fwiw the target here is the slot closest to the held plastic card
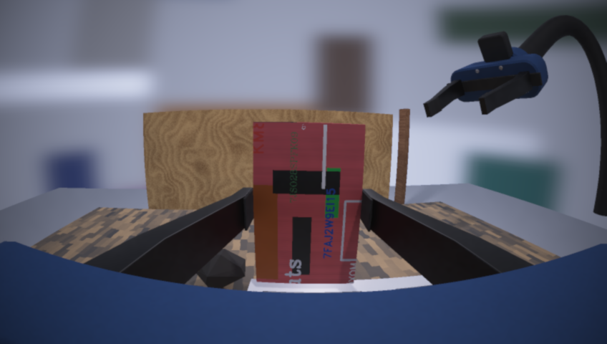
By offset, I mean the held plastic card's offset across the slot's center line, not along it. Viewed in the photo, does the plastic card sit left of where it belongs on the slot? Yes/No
Yes
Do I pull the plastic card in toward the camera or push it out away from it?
Pull it in toward the camera, 3.2 mm.
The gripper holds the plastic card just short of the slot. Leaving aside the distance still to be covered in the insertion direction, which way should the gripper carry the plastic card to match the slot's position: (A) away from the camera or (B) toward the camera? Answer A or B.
B
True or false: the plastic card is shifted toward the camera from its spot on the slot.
False
